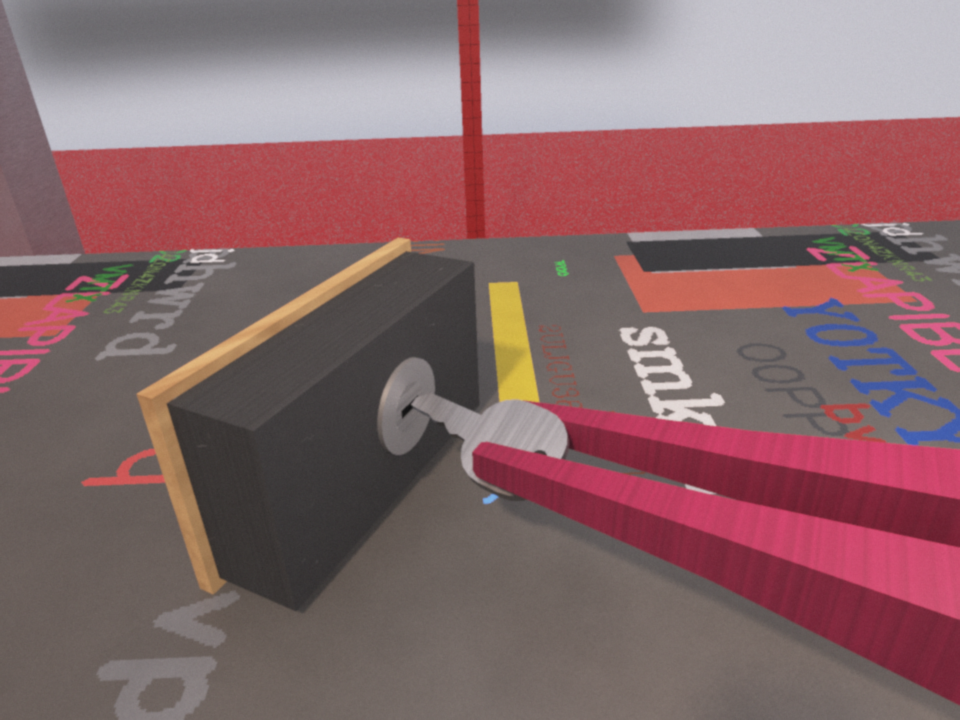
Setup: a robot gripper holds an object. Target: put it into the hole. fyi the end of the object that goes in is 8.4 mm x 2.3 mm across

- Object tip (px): (414, 403)
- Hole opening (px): (410, 406)
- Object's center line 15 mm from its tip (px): (458, 423)
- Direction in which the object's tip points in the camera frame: [-0.82, -0.32, 0.47]
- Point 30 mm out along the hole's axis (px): (508, 433)
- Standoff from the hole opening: 2.1 mm
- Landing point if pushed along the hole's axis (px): (408, 401)
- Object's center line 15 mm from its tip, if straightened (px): (463, 415)
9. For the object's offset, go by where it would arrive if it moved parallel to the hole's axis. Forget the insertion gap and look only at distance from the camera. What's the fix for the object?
Move it away from the camera.
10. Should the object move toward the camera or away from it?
away
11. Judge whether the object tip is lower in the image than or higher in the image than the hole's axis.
Higher
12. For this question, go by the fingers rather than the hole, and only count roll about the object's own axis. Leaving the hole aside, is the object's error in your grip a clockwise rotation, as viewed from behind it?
No
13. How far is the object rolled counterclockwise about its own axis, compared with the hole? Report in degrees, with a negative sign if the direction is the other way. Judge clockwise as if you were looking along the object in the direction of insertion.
+27.5
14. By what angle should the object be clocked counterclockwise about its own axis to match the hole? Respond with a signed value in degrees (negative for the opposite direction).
-27.5
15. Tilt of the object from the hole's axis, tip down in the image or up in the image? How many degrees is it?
8.2° up
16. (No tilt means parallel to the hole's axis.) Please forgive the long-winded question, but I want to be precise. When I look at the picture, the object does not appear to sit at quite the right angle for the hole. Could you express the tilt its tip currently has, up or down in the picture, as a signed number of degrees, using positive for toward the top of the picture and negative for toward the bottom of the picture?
+8.2°
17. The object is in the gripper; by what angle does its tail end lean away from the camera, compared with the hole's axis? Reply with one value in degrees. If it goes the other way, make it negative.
-4.0
